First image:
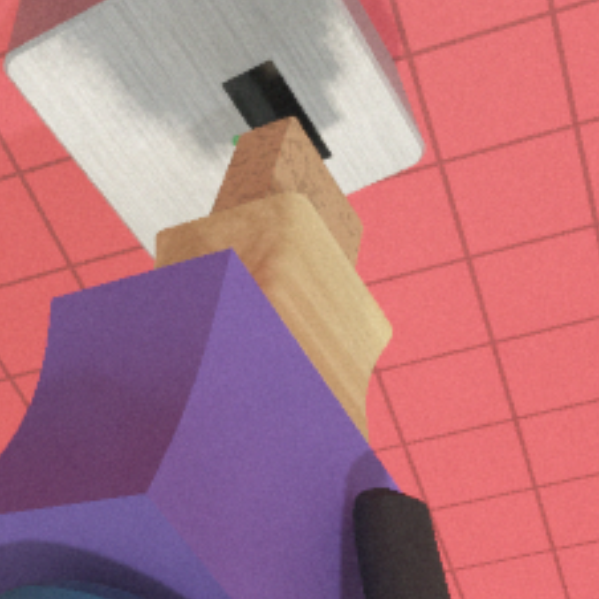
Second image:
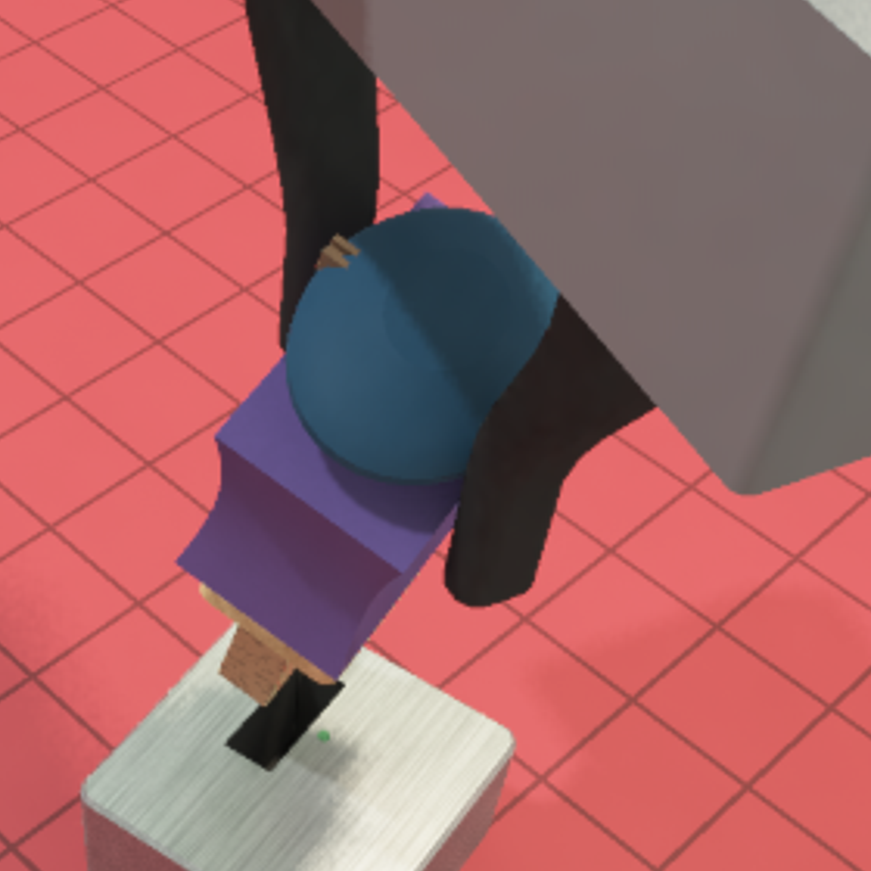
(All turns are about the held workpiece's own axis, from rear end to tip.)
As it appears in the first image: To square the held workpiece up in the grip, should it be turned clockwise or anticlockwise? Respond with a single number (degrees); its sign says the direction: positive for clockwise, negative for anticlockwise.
32
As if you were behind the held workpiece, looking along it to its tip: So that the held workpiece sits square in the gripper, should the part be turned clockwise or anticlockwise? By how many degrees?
Clockwise, 32°
